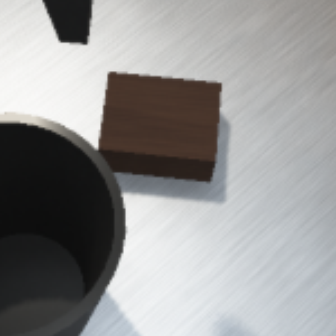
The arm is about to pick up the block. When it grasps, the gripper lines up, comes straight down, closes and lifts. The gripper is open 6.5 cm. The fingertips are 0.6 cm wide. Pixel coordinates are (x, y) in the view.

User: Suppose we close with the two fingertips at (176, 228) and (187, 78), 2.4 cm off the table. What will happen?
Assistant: The fingers miss it, and close on air.
